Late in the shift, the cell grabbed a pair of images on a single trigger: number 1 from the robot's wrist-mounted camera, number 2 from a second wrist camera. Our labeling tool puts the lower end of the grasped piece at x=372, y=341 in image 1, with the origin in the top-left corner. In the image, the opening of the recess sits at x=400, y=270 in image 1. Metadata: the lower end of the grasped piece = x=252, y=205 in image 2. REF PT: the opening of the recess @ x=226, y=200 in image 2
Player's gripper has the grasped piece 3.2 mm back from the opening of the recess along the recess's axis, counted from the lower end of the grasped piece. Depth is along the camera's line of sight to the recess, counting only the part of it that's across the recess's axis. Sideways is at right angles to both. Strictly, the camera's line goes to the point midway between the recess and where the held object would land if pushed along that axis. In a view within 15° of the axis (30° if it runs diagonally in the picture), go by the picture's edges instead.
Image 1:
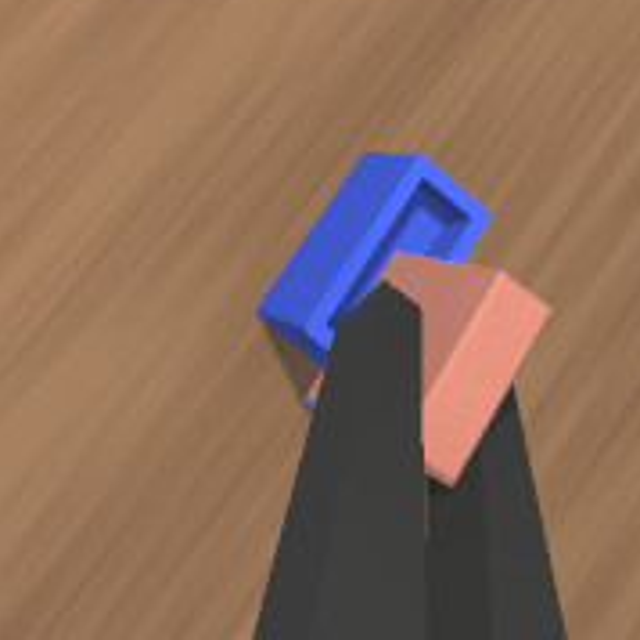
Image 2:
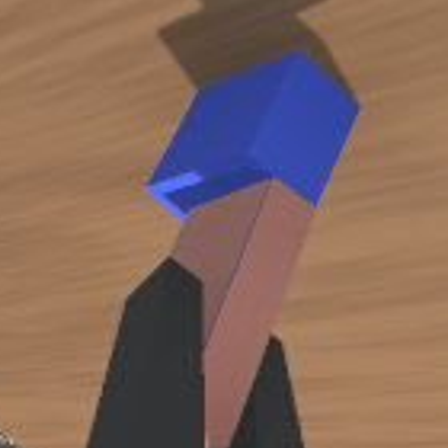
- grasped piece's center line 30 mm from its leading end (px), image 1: x=470, y=374
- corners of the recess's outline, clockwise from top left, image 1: x=423, y=176, x=472, y=218, x=377, y=367, x=325, y=324
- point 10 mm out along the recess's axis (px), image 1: x=435, y=278
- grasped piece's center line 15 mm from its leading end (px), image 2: x=210, y=309
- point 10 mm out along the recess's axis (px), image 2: x=195, y=262
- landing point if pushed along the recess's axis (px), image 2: x=261, y=185
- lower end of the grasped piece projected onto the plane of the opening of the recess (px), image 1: x=362, y=337
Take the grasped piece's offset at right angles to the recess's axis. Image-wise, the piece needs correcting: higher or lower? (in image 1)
Higher
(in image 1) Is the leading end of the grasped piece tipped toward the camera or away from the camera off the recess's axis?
away
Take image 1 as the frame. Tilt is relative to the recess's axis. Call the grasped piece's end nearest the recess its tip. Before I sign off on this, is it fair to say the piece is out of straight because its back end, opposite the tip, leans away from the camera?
No
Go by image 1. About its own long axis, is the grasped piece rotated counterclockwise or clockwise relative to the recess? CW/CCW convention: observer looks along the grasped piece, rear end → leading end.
counterclockwise
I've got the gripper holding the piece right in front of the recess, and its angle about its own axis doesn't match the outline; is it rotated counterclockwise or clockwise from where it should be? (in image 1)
It's rotated 2° counterclockwise from where it should be.
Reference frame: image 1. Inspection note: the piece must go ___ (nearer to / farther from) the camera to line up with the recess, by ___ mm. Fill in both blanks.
Farther from, 2.6 mm
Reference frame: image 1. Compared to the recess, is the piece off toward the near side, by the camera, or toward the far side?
Toward the near side, 2.6 mm.
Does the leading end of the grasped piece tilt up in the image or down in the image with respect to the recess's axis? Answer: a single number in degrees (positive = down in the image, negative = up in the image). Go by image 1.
0
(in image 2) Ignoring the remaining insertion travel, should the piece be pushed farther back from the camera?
Yes.
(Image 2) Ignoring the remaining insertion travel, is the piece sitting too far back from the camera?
No.
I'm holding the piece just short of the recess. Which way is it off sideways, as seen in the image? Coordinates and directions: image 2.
Right.
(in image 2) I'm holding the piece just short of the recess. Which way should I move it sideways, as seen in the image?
Left.
